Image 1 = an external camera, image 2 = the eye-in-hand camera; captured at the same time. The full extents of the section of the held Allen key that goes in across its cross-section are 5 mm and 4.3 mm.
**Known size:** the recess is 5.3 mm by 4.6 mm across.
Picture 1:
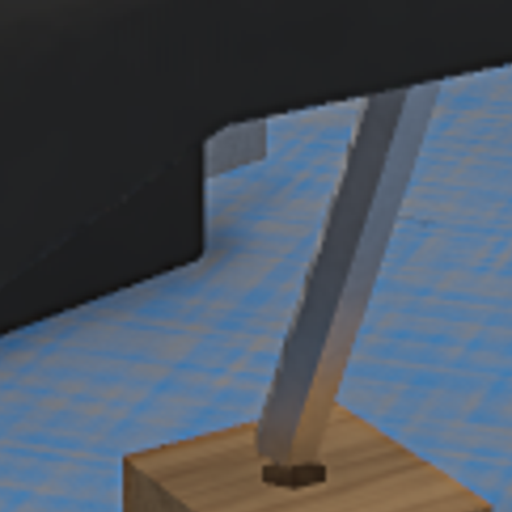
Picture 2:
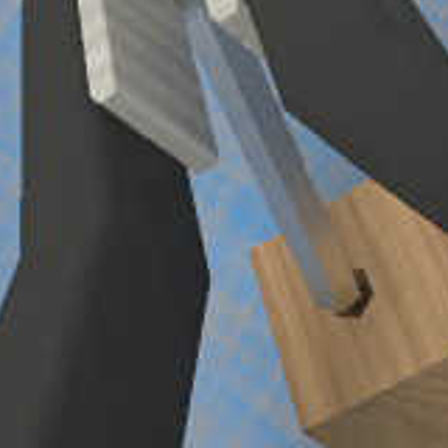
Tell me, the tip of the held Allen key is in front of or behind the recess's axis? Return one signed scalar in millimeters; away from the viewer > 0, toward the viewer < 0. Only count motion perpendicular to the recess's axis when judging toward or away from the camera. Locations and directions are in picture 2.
-0.2
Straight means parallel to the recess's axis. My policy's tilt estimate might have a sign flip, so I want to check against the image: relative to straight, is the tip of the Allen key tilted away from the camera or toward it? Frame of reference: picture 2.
The tip is tilted away from the camera.
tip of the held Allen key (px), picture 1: x=284, y=447
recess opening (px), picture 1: x=293, y=473
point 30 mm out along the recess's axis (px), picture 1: x=293, y=77
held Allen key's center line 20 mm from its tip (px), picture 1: x=355, y=231
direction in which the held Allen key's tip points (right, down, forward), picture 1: [-0.26, 0.81, 0.53]
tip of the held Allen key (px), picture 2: x=335, y=290
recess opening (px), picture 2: x=349, y=292
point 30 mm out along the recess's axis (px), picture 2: x=143, y=144
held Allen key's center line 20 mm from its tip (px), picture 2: x=270, y=148
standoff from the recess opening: 2.0 mm
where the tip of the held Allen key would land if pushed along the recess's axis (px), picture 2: x=347, y=299
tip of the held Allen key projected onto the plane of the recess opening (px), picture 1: x=284, y=473
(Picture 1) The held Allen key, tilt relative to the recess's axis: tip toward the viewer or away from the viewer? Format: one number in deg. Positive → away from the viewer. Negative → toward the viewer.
16
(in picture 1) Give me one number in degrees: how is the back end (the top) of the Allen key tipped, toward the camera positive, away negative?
+16°
